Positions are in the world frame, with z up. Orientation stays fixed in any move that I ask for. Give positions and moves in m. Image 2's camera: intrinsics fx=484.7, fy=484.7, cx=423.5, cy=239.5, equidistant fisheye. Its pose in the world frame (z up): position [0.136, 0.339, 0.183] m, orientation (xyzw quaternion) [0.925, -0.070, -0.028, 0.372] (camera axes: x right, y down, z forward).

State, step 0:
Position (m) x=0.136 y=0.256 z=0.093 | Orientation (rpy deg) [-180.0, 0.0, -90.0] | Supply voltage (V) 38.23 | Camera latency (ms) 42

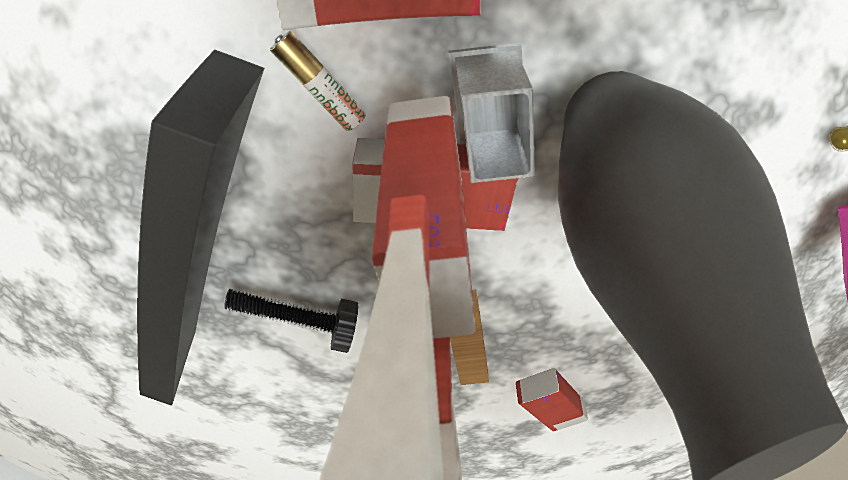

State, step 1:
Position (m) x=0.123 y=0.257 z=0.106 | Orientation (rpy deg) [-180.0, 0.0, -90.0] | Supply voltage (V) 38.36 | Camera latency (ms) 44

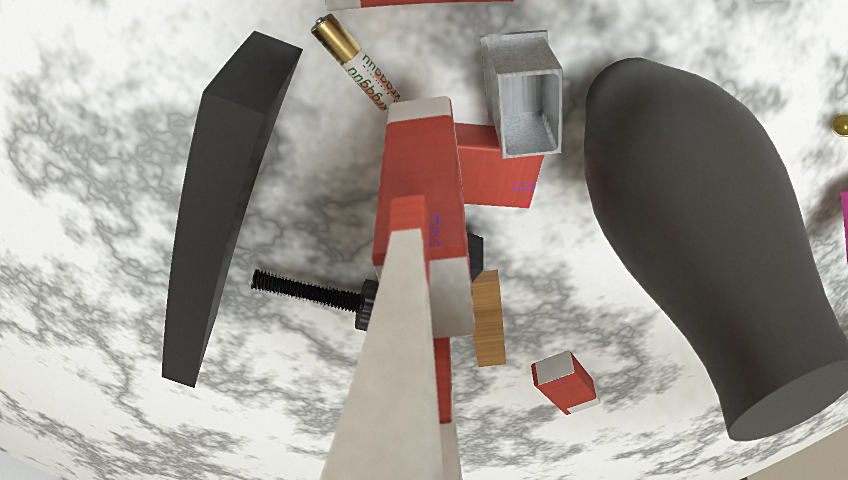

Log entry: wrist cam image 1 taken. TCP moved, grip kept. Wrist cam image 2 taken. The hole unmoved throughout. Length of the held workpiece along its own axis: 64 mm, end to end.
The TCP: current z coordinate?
0.106

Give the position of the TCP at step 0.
x=0.136 y=0.256 z=0.093

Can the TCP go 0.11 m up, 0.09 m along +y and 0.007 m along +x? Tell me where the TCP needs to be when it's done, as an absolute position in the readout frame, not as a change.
x=0.130 y=0.347 z=0.216

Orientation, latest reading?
[-180.0, 0.0, -90.0]
